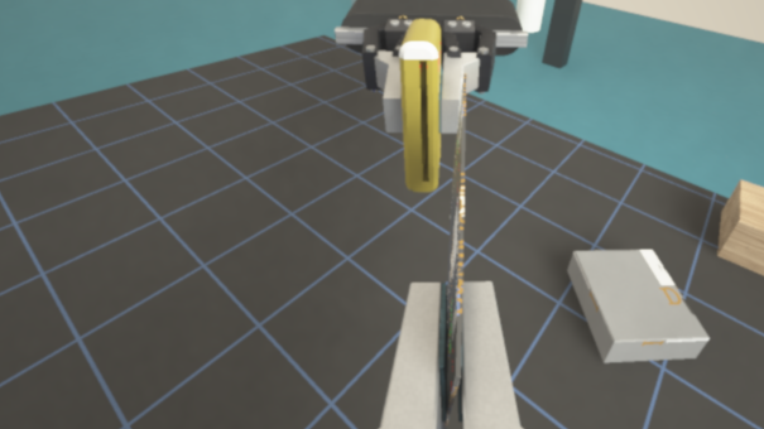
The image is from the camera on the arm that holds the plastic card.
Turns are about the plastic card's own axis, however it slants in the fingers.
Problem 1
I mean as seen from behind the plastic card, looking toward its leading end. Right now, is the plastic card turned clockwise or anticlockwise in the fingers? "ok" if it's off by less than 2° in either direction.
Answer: Clockwise
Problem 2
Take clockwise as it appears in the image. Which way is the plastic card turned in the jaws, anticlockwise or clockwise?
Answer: Clockwise
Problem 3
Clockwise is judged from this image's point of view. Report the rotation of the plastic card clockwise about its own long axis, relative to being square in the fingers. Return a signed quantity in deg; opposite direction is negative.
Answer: 5.2
